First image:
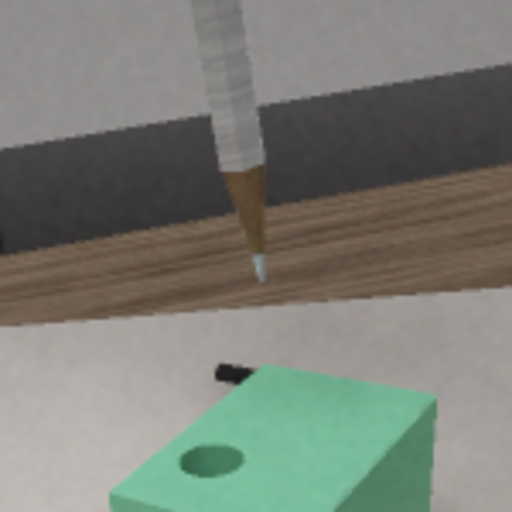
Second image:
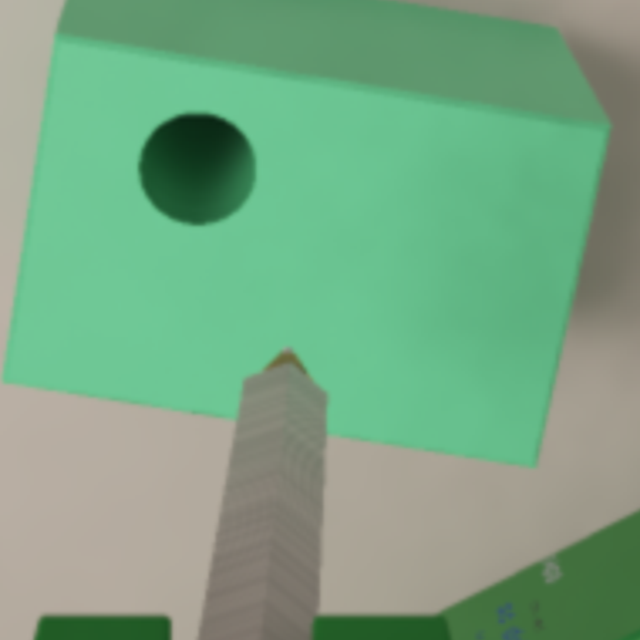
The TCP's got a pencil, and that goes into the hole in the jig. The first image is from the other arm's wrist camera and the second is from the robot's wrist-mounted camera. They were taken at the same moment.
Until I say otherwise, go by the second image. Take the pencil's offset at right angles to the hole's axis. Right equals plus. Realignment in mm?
-10 mm
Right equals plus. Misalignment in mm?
10 mm
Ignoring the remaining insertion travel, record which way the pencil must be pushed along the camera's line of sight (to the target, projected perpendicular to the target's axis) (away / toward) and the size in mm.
Toward, 9 mm
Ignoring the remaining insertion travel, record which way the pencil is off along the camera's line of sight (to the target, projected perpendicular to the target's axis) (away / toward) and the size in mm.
Away, 9 mm
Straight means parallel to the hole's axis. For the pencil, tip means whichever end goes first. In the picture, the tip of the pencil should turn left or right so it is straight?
left
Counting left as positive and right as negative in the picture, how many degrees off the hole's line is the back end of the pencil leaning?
3°
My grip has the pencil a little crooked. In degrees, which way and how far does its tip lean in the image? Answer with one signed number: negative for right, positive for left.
-3°
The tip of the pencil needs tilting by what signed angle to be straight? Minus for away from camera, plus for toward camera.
+7°
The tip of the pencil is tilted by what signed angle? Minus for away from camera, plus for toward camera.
-7°
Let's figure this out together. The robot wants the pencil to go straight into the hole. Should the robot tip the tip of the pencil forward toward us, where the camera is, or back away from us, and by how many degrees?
Forward toward us, 7 degrees.
